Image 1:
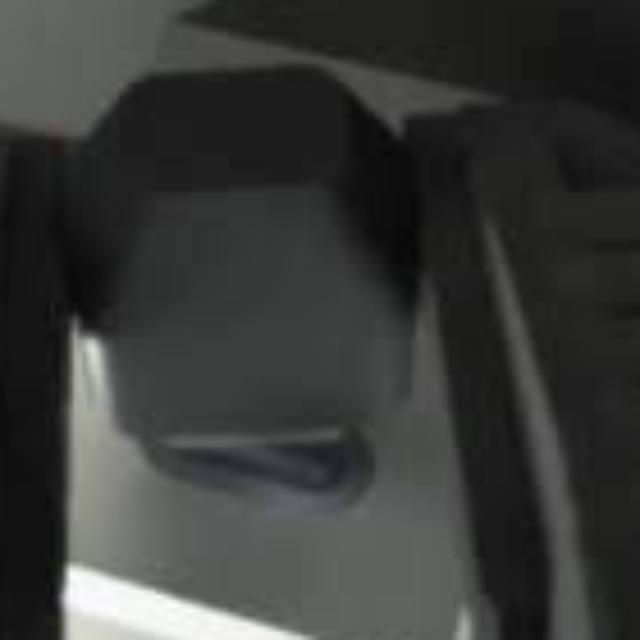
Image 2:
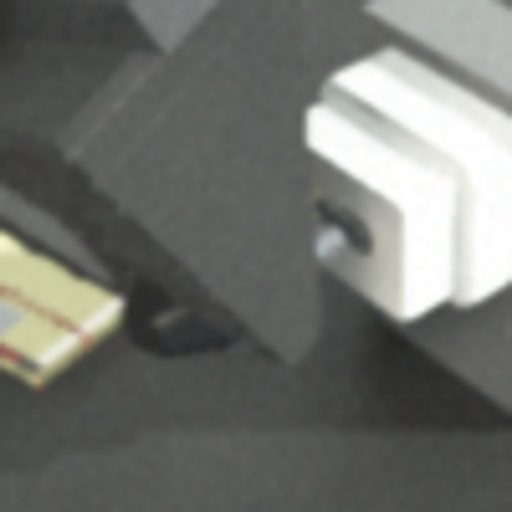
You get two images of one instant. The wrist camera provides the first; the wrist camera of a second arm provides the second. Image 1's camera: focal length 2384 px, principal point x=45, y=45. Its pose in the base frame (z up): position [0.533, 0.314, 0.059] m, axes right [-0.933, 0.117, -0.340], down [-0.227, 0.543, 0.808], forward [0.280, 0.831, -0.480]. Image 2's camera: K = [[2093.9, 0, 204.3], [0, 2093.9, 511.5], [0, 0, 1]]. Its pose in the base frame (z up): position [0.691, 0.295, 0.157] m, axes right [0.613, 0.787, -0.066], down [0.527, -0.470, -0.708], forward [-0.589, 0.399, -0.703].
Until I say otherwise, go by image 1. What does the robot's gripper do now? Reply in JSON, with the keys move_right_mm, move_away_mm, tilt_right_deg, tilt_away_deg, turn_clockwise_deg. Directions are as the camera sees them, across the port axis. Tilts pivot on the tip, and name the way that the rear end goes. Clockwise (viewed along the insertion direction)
{"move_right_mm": 0.0, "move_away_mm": -0.1, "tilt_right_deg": -1, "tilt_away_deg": -1, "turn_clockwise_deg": 21}
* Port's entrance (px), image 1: x=254, y=446
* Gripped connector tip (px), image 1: x=252, y=421
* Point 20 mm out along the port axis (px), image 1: x=230, y=229
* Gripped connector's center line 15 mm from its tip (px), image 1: x=241, y=254
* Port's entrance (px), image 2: x=341, y=222
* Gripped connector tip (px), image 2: x=323, y=233
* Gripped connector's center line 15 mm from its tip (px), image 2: x=212, y=294
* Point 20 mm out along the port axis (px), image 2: x=195, y=302
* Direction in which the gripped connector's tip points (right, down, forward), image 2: [0.79, -0.47, 0.38]
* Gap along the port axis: 3 mm
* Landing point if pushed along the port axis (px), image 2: x=341, y=223
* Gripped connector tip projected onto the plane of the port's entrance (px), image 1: x=254, y=444
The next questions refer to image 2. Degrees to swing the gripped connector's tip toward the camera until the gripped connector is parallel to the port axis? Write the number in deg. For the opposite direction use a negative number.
-1.2
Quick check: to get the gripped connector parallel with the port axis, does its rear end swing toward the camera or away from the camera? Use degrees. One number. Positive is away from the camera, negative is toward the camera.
-1.2
